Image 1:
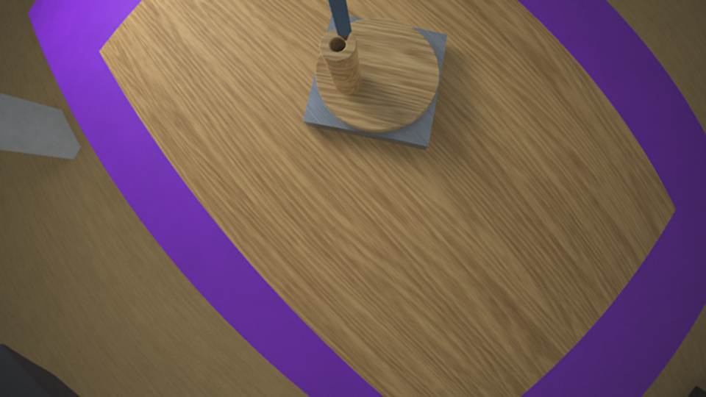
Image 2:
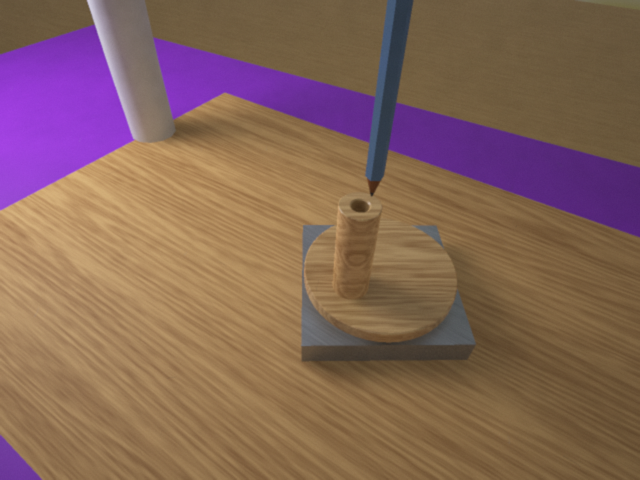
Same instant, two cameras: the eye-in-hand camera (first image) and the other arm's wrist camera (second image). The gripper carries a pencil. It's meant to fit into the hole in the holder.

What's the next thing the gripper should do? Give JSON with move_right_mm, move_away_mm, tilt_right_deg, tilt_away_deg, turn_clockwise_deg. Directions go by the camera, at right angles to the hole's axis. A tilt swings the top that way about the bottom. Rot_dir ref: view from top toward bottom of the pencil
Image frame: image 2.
{"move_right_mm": -5.6, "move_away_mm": -2.3, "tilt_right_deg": 0, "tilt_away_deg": 0, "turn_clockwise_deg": 0}
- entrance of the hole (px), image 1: [337, 44]
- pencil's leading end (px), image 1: [345, 40]
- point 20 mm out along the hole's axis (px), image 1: [333, 30]
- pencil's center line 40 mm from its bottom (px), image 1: [338, 7]
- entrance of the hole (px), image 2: [360, 205]
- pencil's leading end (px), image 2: [371, 196]
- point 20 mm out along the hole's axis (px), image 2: [363, 176]
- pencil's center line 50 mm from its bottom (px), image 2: [383, 113]
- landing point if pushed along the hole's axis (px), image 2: [370, 204]
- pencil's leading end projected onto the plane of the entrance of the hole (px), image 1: [346, 44]
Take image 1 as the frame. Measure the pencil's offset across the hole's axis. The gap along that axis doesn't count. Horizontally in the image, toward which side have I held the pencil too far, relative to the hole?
The right.
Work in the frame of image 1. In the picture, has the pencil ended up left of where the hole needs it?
No
